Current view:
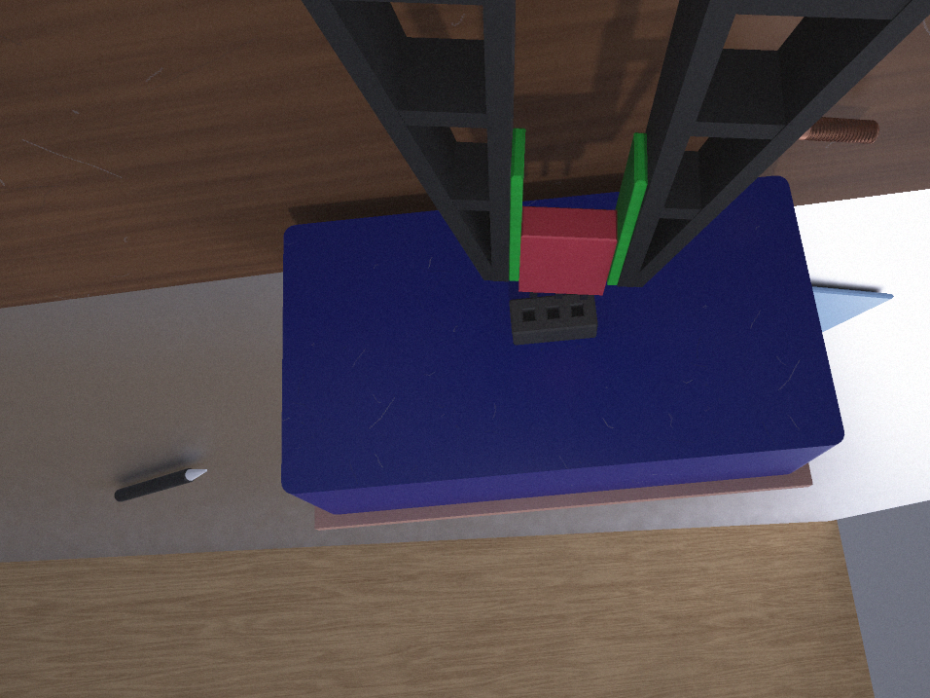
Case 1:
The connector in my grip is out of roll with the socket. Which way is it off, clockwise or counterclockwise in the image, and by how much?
Clockwise, by 7°.
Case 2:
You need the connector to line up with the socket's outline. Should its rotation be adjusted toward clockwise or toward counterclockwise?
It should be adjusted toward counterclockwise.
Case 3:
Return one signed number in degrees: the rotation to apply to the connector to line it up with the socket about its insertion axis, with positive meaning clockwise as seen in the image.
-7
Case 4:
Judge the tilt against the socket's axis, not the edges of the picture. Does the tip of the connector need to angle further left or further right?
Further right
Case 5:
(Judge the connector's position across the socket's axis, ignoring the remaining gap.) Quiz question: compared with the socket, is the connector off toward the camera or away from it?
Away from it
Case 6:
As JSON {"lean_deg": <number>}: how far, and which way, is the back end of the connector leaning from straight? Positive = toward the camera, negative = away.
{"lean_deg": -3}
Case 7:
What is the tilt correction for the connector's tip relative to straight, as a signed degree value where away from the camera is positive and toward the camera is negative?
+3°
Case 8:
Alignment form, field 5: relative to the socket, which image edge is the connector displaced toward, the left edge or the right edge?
Right edge
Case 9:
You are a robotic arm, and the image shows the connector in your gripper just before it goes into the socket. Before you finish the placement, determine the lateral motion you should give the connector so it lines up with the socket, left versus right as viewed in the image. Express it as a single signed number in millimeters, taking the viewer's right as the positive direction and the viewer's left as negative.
-1.1 mm
